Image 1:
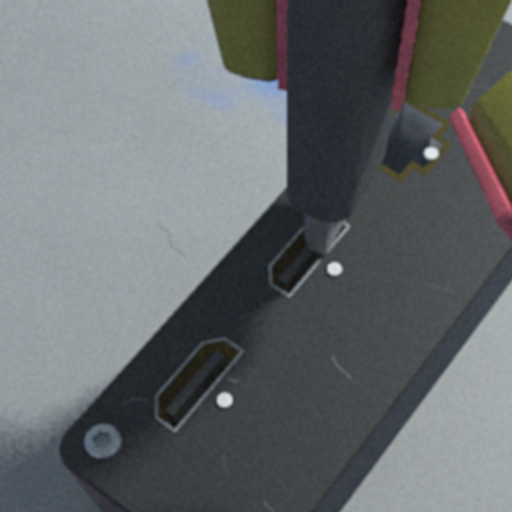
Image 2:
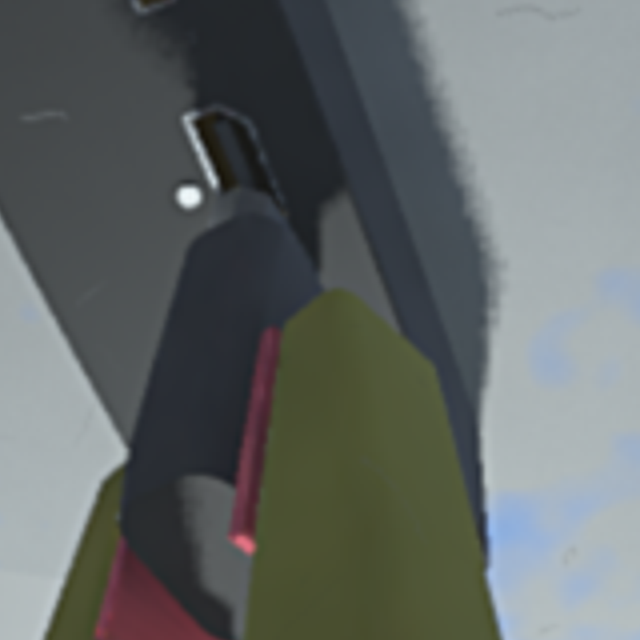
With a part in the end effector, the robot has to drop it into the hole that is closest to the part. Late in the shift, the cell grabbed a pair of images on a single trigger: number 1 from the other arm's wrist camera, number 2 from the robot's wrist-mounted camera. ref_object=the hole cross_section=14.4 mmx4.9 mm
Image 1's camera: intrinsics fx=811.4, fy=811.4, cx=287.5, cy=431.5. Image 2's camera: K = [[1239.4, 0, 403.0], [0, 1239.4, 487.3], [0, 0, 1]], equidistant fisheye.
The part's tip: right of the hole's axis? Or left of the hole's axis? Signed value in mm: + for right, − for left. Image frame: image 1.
+4
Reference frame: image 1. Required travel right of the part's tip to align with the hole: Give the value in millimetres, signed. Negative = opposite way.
-4
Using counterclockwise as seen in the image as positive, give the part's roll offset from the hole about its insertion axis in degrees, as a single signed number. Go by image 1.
10
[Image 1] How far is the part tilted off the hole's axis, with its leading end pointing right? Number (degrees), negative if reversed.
0
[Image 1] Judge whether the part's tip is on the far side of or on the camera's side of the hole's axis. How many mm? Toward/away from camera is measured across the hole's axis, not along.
7 mm to the far side
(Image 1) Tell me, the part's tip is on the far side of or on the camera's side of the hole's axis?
Far side
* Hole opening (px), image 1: [305, 251]
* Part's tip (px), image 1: [332, 214]
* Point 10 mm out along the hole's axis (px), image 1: [306, 209]
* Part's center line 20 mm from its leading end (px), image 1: [341, 117]
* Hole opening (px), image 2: [241, 178]
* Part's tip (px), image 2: [275, 244]
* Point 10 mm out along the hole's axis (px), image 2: [228, 227]
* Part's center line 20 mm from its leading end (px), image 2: [254, 360]
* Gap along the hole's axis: 0 mm
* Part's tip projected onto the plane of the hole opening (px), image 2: [275, 244]
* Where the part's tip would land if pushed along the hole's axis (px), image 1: [332, 215]
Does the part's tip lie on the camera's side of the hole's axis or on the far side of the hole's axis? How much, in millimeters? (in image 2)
6 mm to the far side
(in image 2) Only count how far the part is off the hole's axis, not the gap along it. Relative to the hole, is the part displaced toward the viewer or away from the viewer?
Away from the viewer
